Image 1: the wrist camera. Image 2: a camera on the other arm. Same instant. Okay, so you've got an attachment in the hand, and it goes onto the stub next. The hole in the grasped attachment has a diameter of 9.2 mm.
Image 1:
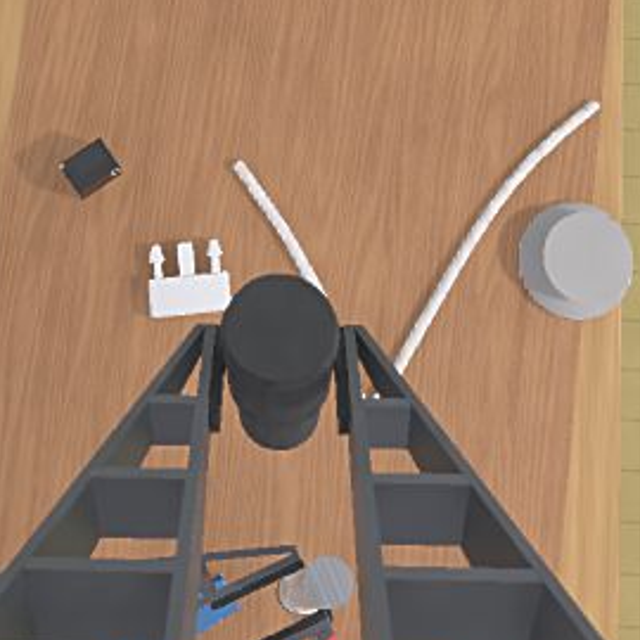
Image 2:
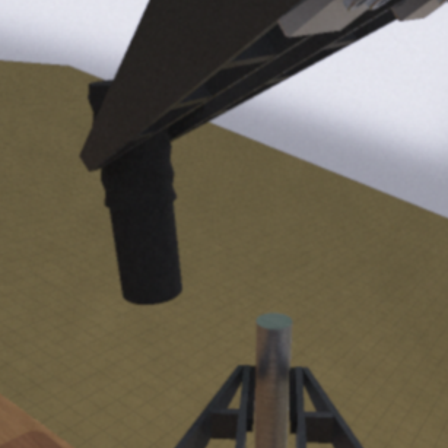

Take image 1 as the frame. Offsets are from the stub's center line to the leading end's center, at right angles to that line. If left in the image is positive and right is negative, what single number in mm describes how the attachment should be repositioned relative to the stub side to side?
-8.0 mm
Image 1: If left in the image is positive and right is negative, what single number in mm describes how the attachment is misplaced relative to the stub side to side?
+8.0 mm
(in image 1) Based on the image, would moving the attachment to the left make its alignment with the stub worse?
Yes
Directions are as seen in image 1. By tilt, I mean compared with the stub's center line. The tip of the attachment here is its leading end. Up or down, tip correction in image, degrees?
Up 3°
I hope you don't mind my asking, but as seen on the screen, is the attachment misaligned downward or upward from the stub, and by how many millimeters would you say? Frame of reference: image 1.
Upward, 28.6 mm
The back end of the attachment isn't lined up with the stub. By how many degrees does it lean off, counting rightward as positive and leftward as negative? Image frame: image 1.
-2°
